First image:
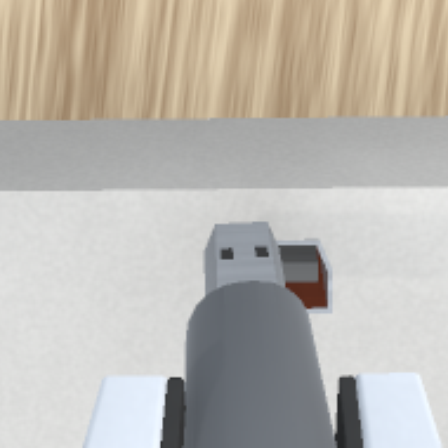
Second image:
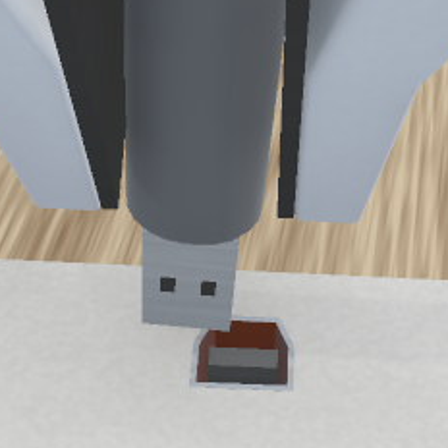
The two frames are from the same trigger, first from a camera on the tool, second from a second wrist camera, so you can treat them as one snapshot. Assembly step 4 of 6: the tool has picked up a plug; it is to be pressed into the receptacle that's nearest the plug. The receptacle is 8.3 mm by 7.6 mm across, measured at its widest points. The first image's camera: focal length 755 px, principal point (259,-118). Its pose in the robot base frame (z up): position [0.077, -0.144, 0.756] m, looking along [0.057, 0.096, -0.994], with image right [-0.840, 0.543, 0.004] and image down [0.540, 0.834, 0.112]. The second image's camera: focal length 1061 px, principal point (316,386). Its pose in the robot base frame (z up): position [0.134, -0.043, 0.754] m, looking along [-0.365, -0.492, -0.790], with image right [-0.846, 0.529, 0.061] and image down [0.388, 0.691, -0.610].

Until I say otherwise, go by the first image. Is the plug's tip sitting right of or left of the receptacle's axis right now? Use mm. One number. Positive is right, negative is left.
-5
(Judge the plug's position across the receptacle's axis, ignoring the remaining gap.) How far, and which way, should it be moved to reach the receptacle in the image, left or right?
5 mm right
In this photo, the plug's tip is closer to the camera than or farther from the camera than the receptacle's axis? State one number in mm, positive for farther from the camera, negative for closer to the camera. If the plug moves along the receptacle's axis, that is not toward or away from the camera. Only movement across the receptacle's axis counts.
-4
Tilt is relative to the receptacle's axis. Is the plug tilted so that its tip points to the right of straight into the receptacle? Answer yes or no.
no
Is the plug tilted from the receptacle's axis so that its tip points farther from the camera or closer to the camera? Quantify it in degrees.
0 degrees
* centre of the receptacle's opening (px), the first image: (290,276)
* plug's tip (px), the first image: (241,253)
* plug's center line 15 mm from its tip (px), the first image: (250,353)
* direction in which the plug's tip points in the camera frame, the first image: [-0.08, -0.10, 0.99]
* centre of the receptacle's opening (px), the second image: (243,351)
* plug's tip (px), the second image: (188,299)
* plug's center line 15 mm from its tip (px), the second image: (196,177)
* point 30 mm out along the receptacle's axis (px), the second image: (246,82)
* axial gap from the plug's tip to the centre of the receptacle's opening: 2 mm
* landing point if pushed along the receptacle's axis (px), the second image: (189,315)
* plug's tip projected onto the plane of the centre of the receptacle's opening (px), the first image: (241,241)
